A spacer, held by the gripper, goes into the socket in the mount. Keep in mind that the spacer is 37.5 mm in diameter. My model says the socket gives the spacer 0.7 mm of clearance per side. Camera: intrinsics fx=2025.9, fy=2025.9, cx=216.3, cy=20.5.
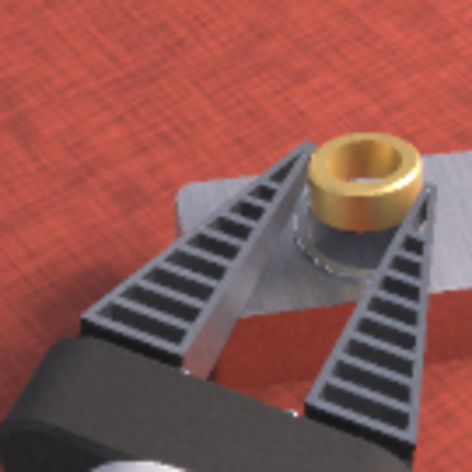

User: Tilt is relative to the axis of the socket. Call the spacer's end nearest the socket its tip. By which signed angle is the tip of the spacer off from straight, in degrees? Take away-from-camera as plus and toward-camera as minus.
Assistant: -12°
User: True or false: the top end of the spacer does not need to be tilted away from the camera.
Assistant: True
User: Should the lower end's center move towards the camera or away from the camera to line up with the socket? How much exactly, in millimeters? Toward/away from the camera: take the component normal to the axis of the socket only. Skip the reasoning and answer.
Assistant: away, 1 mm
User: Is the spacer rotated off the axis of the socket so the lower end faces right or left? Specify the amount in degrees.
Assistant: right, 9 degrees
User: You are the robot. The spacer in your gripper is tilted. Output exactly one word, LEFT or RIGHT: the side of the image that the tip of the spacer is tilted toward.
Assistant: RIGHT
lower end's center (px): [366, 199]
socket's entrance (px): [362, 225]
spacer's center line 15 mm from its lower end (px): [363, 161]
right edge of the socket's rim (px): [419, 232]
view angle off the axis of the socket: 43 degrees
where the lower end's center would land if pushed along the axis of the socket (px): [362, 227]
